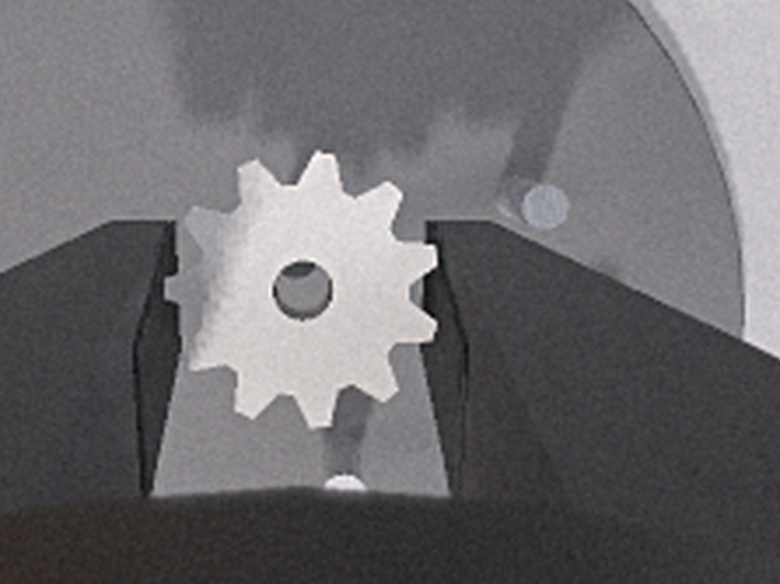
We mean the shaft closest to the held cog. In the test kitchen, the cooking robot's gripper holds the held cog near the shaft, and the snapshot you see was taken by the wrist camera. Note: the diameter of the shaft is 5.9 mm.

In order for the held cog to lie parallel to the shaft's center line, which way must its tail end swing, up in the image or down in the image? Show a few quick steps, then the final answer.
Leading end at [302, 284]
10 mm back along its center line: [302, 287]
If it were straight, that would be at [302, 294]
The difference has a component of 7.3 px up in the image
At about 8.43 px/mm, that's 7.3 / 8.43 = 0.9 mm
Its tail end leans asin(0.9 / 10) = 5° that way, so its leading end points down in the image
=> Down
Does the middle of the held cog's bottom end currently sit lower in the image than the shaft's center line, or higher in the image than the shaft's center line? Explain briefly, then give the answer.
Leading end at [302, 284], shaft at [295, 256]
Gap along the axis ≈ 5.7 mm
Pushed straight on, it lands at [302, 278]
Its miss has a component of 22.2 px down in the image
Scale that way ≈ 7.63 px/mm
Offset = 22.2 / 7.63 = 2.9 mm
=> Lower
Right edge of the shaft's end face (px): [318, 256]
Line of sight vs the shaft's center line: 6 deg
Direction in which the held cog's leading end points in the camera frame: [0.00, -0.06, 1.00]
